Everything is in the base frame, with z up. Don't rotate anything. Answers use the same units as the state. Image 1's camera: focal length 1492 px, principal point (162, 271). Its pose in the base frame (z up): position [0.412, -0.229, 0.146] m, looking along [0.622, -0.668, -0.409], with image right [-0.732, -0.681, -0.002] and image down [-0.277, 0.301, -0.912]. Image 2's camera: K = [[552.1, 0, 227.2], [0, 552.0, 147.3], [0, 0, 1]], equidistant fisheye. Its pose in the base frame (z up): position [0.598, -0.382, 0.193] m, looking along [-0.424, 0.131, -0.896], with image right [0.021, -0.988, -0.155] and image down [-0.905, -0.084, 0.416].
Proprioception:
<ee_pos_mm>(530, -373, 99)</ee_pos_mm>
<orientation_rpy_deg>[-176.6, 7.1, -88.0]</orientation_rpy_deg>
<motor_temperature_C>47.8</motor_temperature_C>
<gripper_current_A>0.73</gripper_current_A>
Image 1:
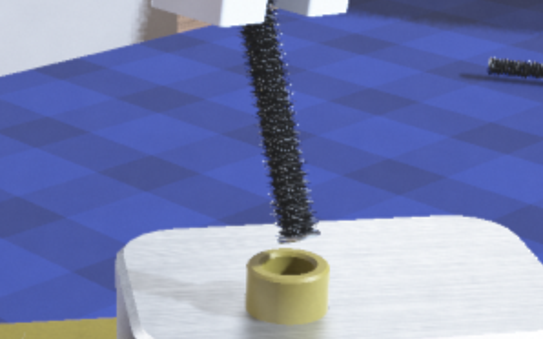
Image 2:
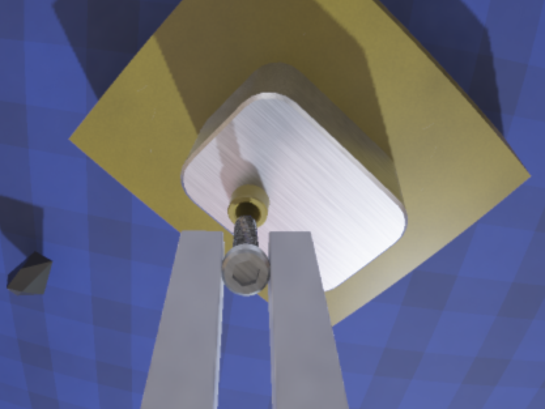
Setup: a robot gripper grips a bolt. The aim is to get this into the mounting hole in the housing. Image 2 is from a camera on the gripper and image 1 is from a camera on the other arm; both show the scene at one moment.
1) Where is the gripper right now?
(530, -373, 99)
